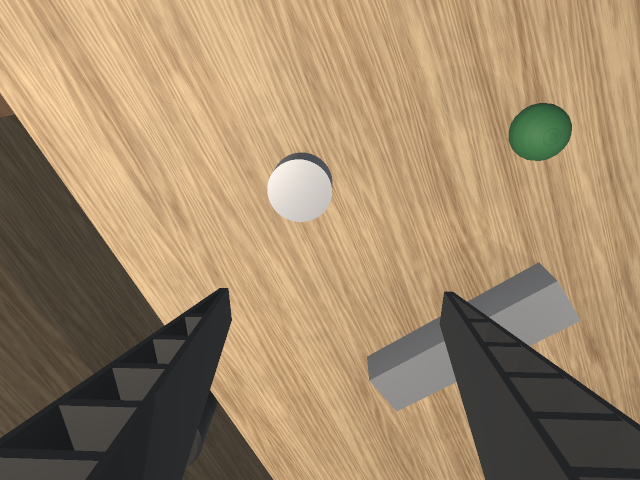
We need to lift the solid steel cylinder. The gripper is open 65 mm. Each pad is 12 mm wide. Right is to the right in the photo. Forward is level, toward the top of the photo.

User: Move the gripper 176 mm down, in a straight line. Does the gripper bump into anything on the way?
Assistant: Yes.

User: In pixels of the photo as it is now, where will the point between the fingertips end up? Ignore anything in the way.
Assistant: [336, 167]

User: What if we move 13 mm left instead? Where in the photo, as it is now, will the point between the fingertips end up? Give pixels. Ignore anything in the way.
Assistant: [294, 305]

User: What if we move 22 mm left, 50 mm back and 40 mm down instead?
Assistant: [284, 351]
